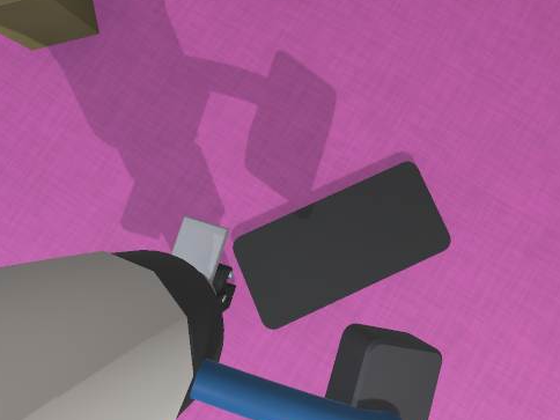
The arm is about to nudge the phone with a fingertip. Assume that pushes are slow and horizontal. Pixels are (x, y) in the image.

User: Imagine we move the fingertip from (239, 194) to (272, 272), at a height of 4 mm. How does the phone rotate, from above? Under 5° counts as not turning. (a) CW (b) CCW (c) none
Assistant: b
